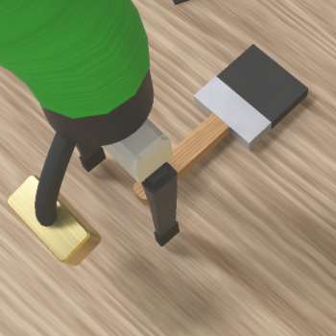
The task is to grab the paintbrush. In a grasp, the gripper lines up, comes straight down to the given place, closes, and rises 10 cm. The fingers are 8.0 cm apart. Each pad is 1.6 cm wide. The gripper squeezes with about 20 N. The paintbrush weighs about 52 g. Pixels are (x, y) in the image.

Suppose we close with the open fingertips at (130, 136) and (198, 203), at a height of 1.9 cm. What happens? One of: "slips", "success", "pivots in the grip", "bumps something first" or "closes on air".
closes on air
